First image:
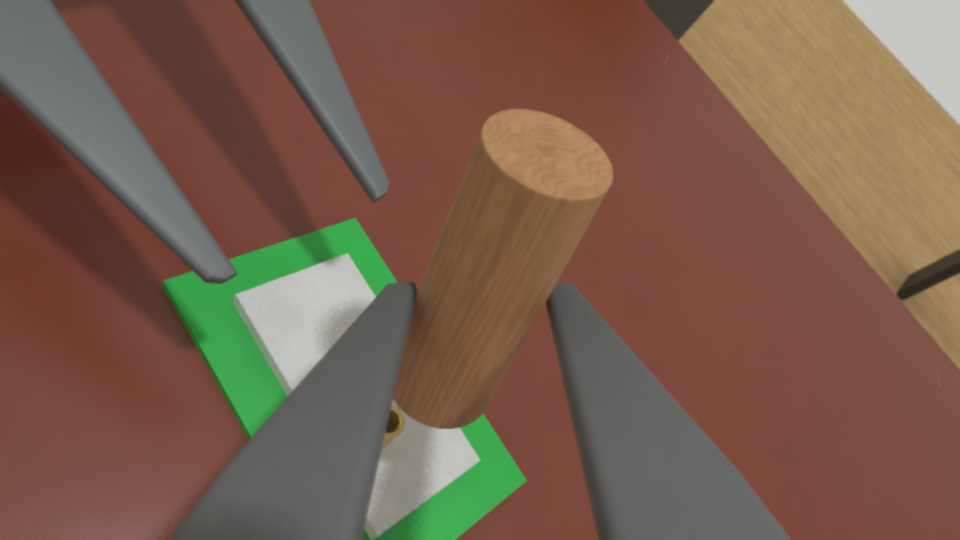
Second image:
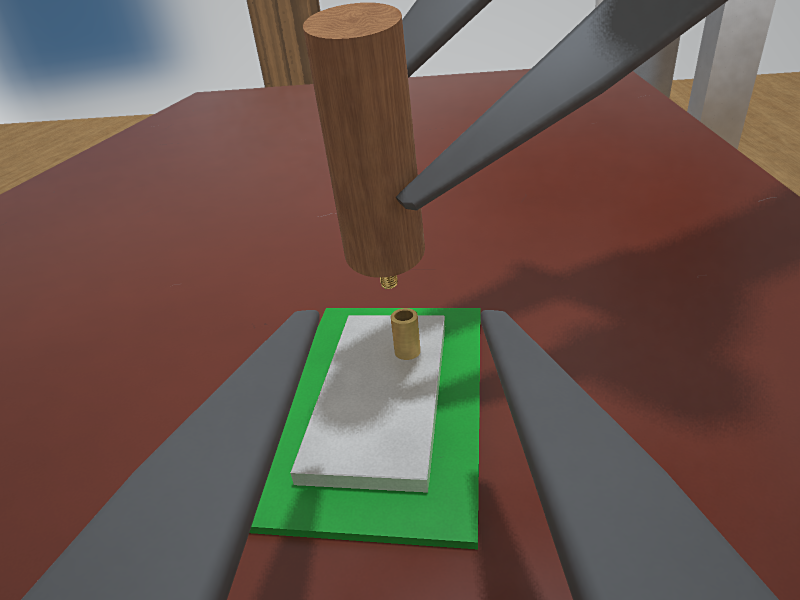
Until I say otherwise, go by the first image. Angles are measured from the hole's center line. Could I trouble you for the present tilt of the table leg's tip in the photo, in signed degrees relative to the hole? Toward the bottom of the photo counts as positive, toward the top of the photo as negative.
+9.2°
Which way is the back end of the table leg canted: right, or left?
It's canted left.
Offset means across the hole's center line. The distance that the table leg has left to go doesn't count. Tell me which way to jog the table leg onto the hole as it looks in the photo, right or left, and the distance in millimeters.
Left, 6.1 millimeters
